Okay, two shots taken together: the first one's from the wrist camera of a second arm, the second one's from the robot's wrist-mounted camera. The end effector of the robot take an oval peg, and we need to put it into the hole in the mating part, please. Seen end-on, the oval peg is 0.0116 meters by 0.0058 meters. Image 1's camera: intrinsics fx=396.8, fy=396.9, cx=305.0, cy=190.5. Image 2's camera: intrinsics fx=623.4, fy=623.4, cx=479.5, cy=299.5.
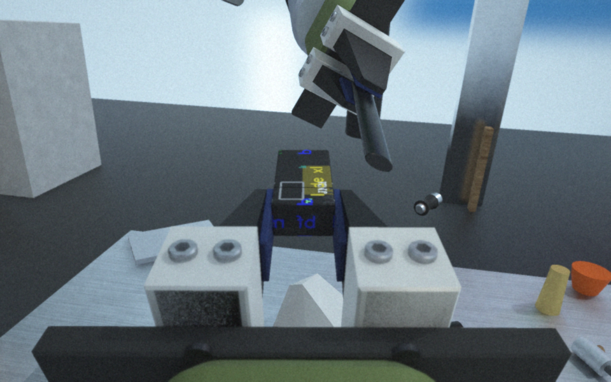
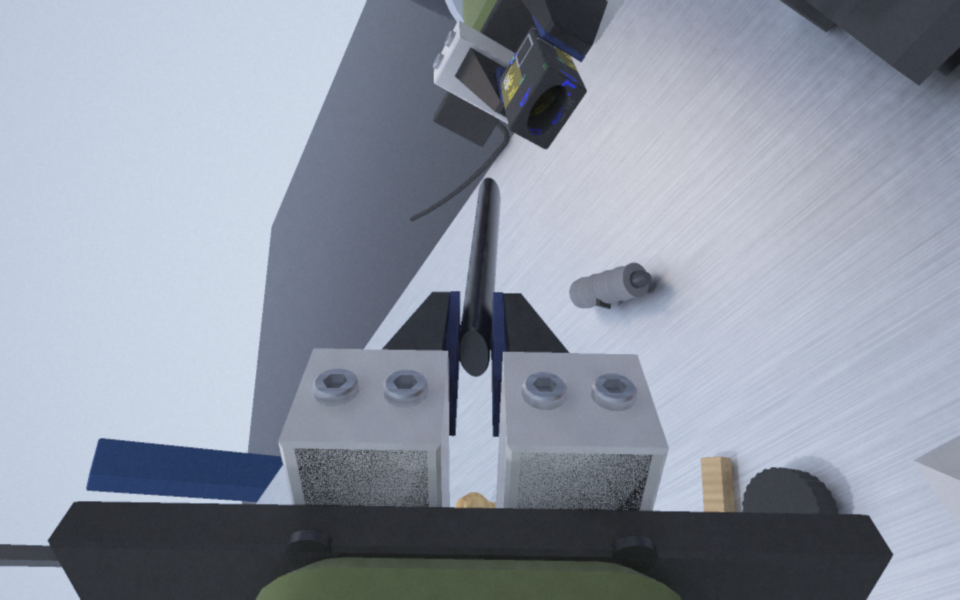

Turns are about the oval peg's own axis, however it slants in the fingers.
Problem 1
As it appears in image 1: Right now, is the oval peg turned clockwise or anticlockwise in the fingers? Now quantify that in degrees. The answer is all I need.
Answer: 4 degrees clockwise

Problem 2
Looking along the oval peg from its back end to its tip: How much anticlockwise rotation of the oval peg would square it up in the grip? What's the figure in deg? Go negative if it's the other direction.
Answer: -4

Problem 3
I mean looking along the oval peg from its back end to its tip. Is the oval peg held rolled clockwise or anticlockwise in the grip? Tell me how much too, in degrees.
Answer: 4 degrees anticlockwise
